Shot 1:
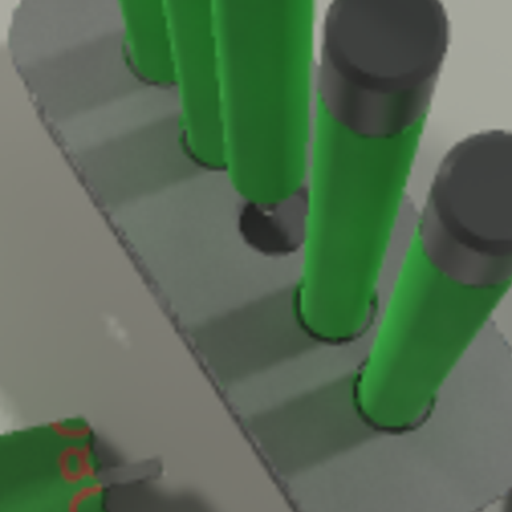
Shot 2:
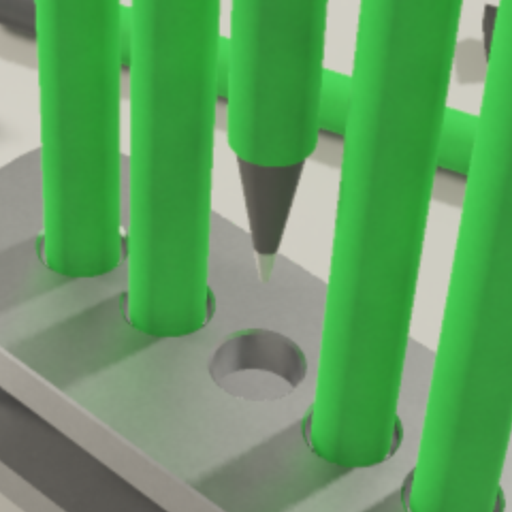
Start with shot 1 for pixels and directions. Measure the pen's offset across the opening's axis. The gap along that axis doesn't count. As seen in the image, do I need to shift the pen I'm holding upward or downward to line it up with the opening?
upward
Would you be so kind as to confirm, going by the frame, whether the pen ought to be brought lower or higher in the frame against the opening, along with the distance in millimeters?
Higher, 4.1 mm
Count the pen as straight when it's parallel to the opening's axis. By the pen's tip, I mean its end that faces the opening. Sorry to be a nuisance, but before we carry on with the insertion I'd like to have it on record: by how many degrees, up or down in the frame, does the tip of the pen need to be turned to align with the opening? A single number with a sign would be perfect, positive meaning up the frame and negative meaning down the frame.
+3°
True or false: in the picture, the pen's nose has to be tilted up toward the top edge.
True
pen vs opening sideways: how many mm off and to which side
1.3 mm, left
